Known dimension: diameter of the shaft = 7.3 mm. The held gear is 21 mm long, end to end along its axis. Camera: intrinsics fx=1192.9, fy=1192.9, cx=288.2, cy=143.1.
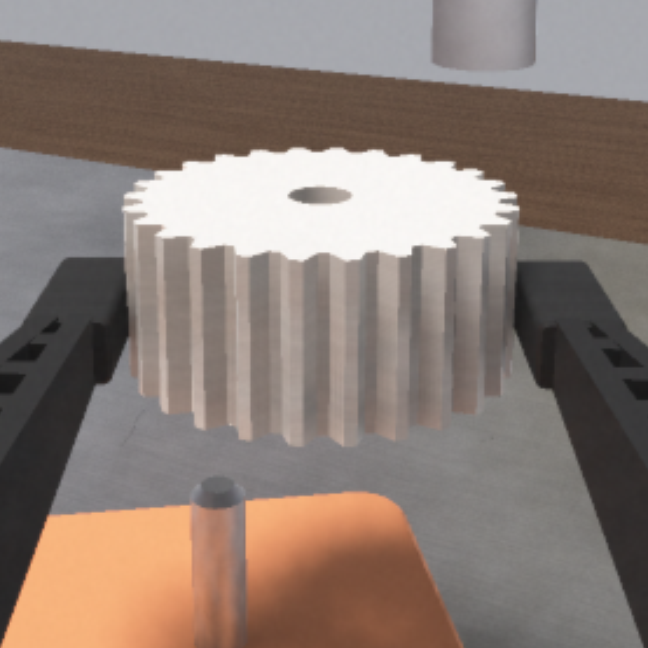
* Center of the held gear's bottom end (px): (319, 355)
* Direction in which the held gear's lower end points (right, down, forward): [0.00, 0.97, 0.24]
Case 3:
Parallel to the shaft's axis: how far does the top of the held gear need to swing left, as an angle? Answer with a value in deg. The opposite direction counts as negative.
0.0
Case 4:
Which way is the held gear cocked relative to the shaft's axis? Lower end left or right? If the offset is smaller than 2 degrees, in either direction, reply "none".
none
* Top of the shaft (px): (217, 484)
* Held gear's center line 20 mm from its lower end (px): (320, 205)
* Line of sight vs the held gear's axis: 66.1 degrees
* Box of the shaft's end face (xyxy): [201, 476, 233, 493]
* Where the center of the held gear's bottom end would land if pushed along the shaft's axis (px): (319, 486)
